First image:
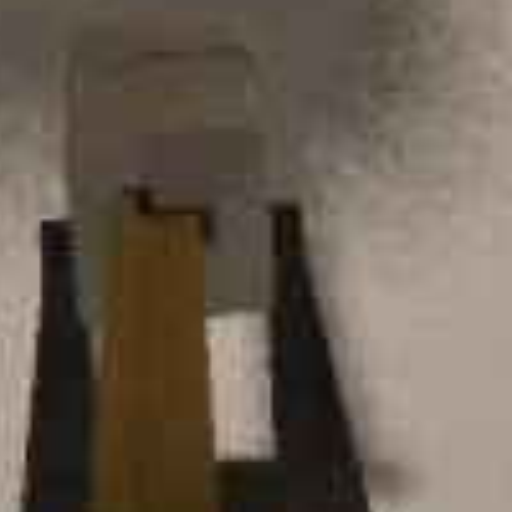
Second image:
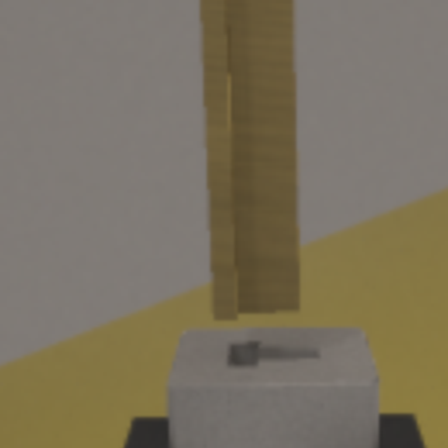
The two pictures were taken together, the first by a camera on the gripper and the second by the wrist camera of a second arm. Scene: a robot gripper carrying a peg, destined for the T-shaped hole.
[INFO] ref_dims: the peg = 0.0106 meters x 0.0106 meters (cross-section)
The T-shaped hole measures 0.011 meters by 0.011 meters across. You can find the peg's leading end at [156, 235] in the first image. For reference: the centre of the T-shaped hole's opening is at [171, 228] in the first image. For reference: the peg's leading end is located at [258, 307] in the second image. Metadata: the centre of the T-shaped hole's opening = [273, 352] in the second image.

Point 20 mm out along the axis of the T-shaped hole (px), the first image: [175, 287]
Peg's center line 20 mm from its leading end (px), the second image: [253, 150]
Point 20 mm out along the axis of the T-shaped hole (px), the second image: [271, 196]
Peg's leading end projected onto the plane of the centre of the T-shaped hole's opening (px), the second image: [259, 350]
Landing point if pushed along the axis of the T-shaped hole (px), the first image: [155, 220]

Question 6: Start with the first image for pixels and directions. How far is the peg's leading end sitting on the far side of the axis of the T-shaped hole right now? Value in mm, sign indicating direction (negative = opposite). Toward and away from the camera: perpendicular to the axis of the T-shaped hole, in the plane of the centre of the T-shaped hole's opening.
-1.3

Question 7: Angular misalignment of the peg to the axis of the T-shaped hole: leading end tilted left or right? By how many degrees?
1° right

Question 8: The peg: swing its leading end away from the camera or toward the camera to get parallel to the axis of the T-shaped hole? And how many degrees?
3° away

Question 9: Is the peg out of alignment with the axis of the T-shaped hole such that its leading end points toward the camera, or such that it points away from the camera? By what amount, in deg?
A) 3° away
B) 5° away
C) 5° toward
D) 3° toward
D
